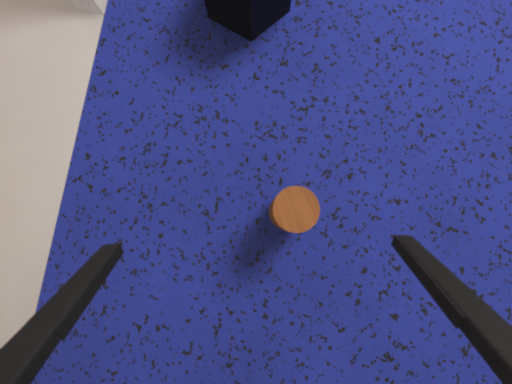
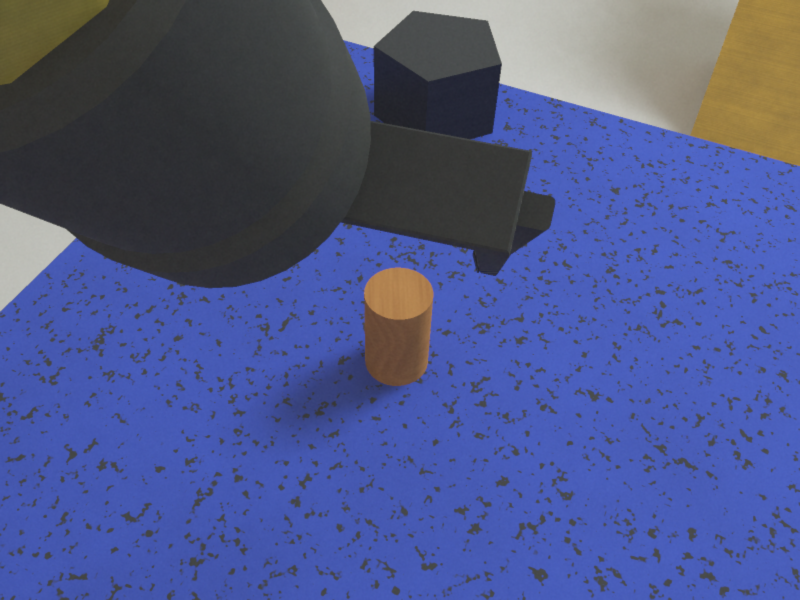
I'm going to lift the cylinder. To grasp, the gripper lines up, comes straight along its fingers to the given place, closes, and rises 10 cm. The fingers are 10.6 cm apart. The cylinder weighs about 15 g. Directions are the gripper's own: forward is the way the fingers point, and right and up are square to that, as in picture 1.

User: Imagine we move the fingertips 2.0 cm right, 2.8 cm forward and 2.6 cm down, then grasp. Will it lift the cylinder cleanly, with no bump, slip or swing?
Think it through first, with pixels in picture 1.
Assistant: Open fingertips: [197, 248] and [390, 242]
Their height above the table: 4.5 cm
Way in: clear.
Between the pads: nothing. They close 0.8 cm short of it.
Answer: No

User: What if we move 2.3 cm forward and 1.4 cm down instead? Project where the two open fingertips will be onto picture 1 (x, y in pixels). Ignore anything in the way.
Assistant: [152, 238] and [361, 232]

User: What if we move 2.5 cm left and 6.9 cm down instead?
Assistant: [113, 348] and [313, 342]

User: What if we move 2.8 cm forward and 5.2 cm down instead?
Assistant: [169, 282] and [347, 277]

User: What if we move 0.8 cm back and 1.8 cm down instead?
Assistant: [125, 297] and [391, 289]

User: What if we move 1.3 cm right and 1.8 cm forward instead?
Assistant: [168, 220] and [399, 213]

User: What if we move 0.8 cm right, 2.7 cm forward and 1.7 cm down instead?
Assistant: [170, 237] and [372, 231]
